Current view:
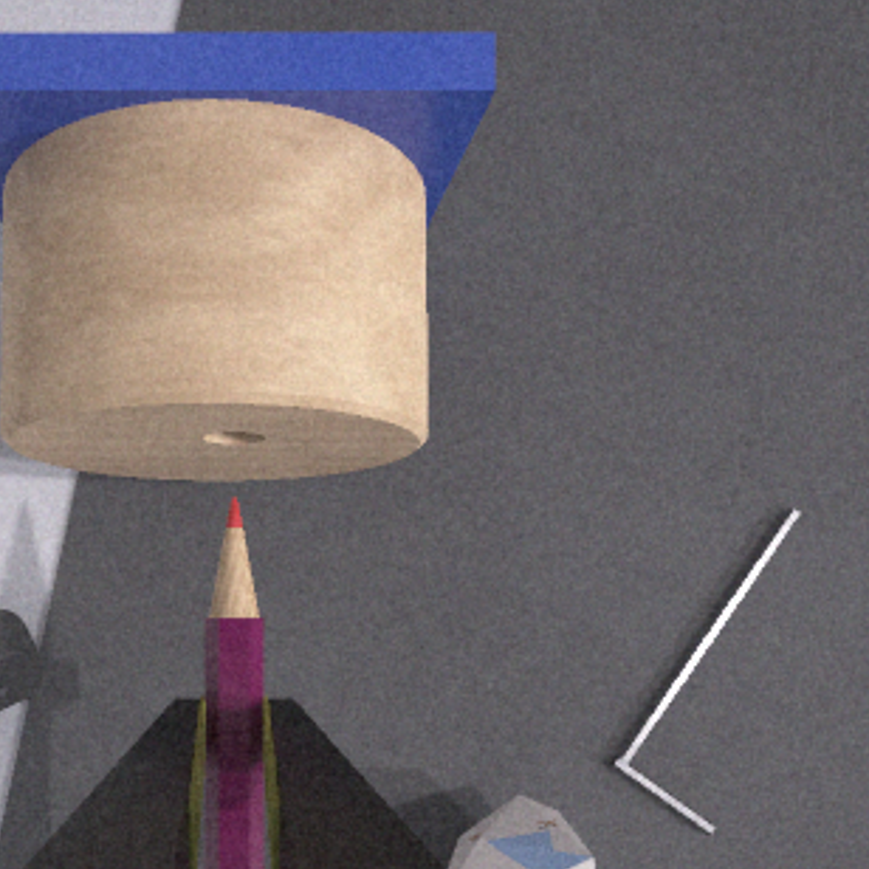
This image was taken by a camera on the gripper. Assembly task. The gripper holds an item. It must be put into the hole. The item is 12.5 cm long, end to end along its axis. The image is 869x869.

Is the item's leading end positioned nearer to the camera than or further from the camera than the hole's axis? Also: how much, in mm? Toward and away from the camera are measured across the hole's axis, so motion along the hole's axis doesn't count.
Can't tell exactly from this view: probably between 5 mm nearer and 6 mm further. A closer look or another angle would help.
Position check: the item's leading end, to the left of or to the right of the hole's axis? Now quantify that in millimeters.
0 mm
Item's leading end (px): (234, 498)
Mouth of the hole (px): (234, 438)
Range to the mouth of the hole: 16.9 cm
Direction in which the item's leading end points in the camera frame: [0.00, -1.00, 0.06]
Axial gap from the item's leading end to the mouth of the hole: 11 mm
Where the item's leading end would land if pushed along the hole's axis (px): (234, 438)
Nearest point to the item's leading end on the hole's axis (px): (234, 498)
